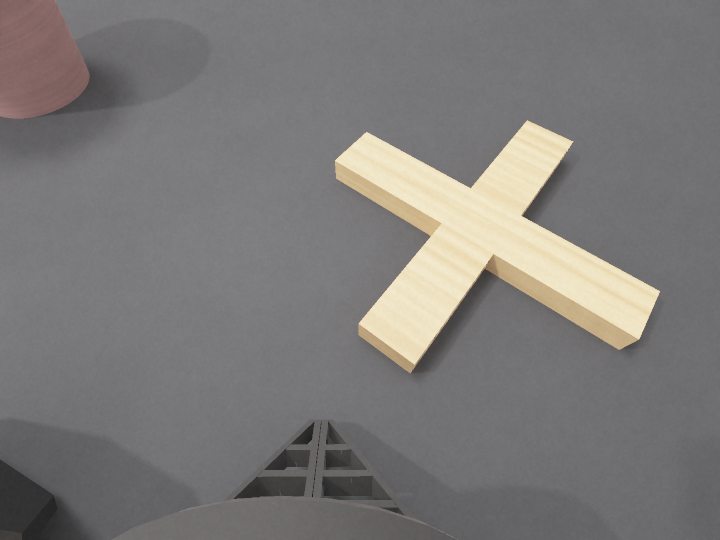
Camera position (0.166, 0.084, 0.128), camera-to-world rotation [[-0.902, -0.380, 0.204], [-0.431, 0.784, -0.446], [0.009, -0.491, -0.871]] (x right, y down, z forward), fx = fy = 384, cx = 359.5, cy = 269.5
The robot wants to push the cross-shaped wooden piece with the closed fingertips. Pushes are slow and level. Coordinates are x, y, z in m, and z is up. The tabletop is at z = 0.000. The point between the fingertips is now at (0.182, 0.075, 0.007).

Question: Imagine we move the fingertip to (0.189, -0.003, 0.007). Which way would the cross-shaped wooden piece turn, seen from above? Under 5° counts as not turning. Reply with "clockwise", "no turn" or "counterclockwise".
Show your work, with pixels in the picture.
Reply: The push goes from (321, 427) to (400, 224).
In the picture, it goes mostly up.
The center of mass is at (477, 227).
The push's line passes left of the center of mass.
Pushing up, left of the center of mass, turns it clockwise.
Answer: clockwise

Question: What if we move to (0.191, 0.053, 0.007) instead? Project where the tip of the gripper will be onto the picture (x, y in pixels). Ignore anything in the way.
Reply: (329, 350)

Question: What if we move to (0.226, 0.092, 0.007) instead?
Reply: (163, 414)

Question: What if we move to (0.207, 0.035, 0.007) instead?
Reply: (312, 285)
